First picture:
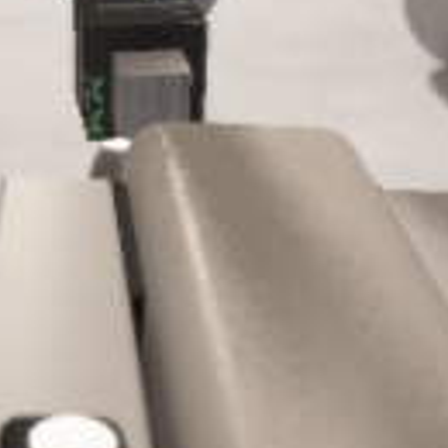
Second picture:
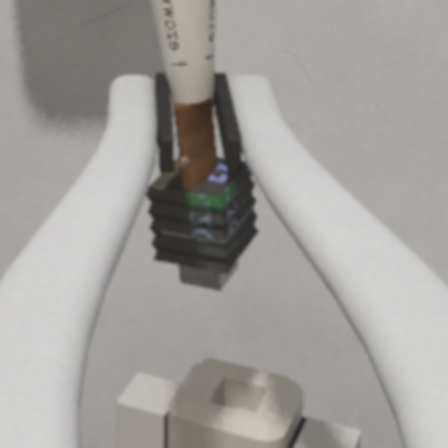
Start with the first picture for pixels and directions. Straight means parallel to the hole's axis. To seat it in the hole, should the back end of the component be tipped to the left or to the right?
right
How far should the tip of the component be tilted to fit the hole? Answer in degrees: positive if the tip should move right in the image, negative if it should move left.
-2°
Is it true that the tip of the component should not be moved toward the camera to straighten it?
No
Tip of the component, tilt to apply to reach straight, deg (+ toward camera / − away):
6°
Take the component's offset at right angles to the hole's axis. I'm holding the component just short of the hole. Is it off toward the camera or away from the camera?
It's off toward the camera.
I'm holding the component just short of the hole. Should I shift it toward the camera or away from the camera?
I should shift it away from the camera.
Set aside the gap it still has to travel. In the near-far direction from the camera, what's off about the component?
It's too near the camera.
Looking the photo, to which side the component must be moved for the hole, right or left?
Right
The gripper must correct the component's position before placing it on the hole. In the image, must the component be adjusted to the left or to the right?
To the right
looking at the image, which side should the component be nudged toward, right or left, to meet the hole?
right
